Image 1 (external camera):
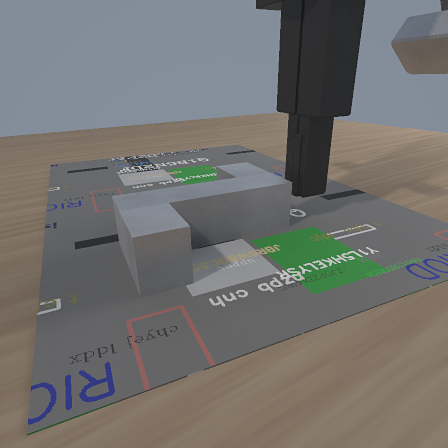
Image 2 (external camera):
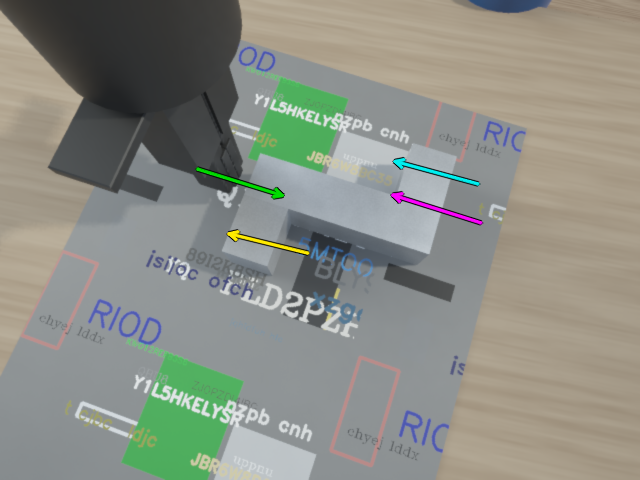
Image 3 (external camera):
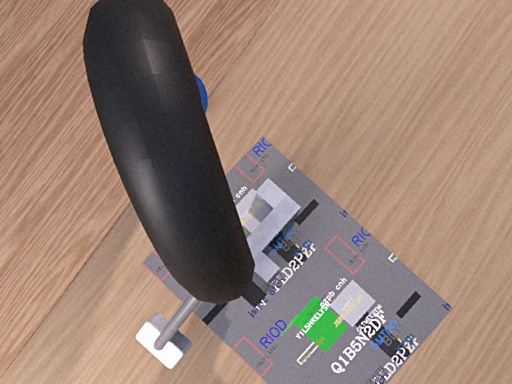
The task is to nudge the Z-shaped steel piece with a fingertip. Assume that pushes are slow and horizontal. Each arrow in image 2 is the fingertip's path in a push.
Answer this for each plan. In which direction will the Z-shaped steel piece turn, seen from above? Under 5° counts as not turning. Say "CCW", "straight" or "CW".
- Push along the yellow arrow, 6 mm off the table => CW
